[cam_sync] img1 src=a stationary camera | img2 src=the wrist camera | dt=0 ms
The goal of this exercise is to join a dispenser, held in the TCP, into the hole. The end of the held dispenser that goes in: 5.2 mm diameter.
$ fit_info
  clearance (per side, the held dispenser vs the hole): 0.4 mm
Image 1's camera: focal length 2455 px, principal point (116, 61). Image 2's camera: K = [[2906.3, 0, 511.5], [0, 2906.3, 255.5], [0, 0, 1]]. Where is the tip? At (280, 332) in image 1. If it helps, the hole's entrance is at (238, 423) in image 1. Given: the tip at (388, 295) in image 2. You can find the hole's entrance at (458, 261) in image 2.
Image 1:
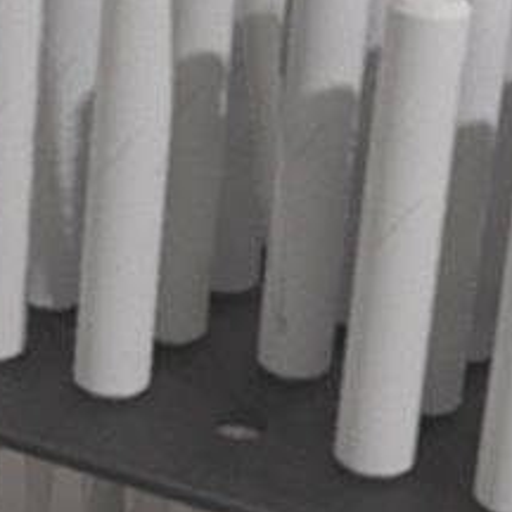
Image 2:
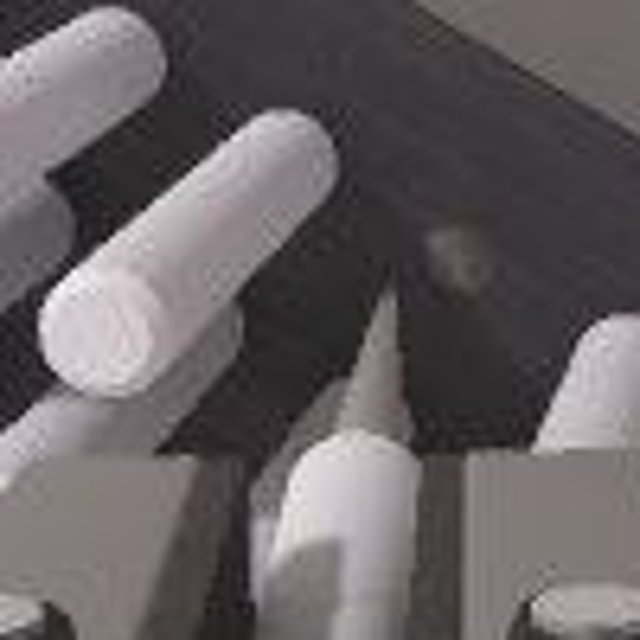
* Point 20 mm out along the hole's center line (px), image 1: (255, 252)
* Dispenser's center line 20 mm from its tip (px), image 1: (269, 159)
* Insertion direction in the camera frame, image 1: [-0.07, 0.93, 0.35]
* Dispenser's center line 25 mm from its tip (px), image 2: (376, 380)
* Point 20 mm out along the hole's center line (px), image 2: (412, 329)
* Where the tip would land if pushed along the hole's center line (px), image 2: (414, 259)
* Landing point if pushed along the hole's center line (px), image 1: (270, 424)

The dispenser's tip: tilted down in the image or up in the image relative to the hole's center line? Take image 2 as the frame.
Down

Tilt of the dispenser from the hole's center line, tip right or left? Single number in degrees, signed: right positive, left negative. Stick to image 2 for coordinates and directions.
-9

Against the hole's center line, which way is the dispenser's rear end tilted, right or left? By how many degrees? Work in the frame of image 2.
9 degrees right
